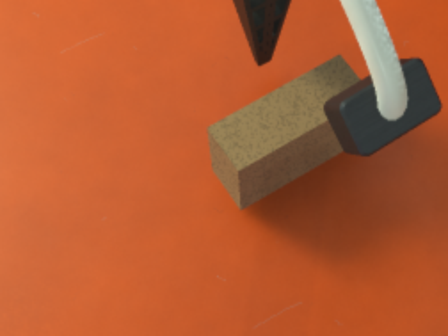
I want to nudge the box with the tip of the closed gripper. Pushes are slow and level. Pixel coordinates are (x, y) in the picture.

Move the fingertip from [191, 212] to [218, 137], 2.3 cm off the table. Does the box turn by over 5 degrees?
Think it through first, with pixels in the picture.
In the picture, it goes mostly up.
The center of mass is at [289, 133].
The push's line passes left of the center of mass.
Pushing up, left of the center of mass, turns it clockwise.
Answer: Yes
